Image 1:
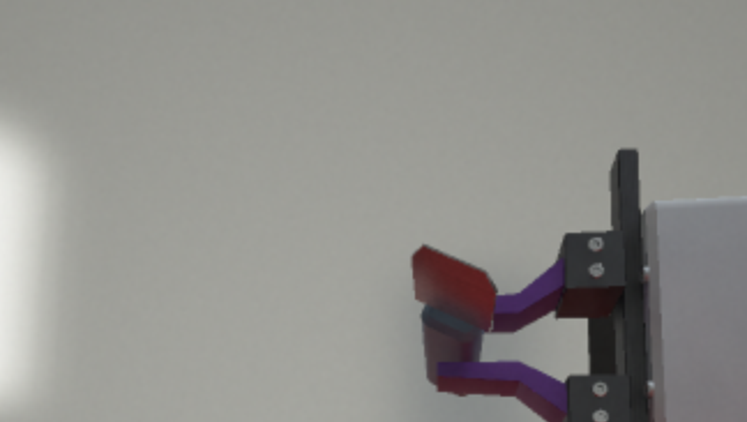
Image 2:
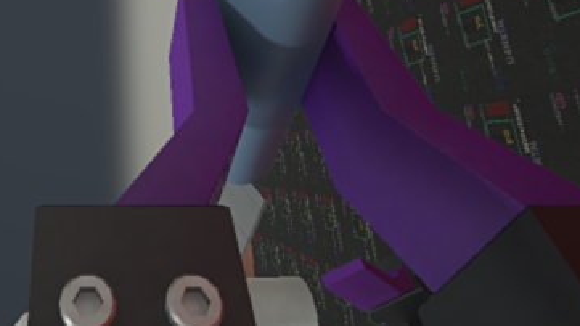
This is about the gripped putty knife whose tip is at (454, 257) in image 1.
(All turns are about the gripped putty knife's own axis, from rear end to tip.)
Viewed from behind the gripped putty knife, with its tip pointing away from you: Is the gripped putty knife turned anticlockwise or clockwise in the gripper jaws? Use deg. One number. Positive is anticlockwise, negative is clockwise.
27
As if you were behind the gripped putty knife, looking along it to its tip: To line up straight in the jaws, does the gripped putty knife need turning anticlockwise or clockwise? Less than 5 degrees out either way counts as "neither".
clockwise
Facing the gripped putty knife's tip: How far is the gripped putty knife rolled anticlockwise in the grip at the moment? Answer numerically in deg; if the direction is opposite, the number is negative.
-27
